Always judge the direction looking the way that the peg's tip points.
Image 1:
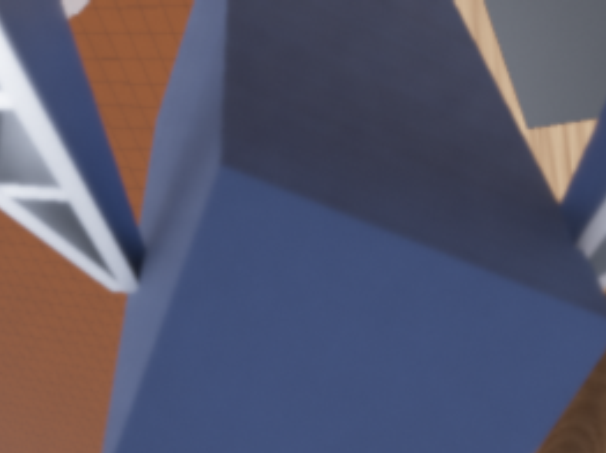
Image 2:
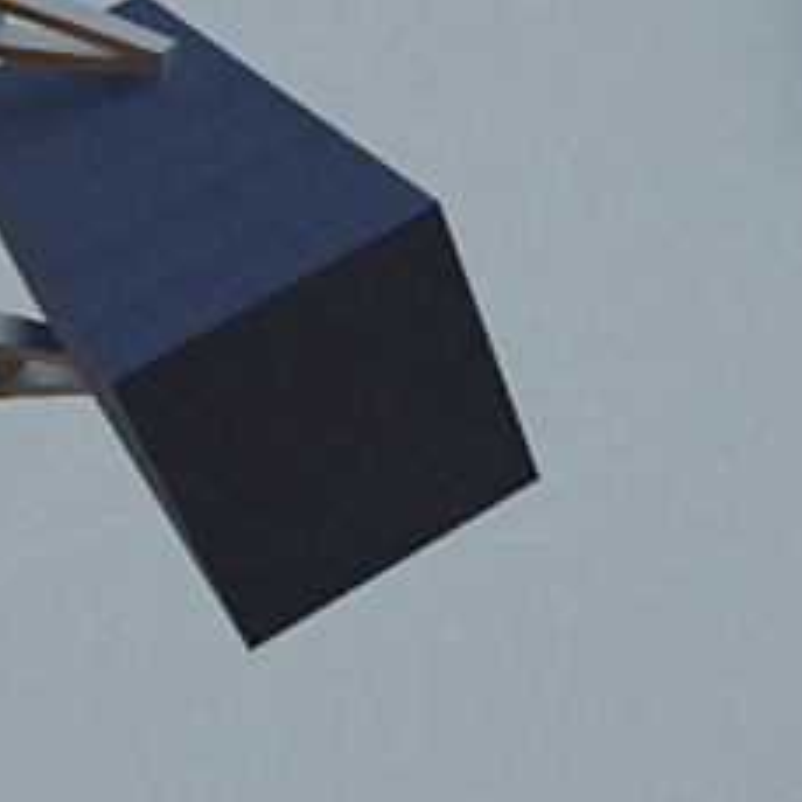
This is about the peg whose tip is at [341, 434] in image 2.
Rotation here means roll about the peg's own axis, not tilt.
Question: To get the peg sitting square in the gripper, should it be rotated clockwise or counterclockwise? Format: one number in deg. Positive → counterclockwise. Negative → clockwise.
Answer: 21
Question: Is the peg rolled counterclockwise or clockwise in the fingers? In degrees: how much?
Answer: 21 deg clockwise
